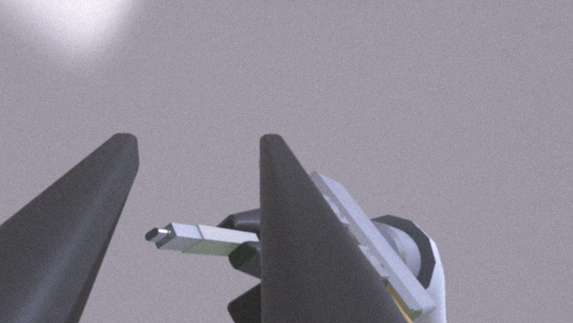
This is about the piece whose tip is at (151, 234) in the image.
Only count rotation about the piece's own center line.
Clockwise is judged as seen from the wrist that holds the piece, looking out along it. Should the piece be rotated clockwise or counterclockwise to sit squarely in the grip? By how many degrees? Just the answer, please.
Clockwise, 8°
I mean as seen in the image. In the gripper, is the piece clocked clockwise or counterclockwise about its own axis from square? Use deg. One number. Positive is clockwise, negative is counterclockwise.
+8
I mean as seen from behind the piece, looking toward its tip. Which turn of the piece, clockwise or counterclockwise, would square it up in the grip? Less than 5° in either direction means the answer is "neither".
Clockwise
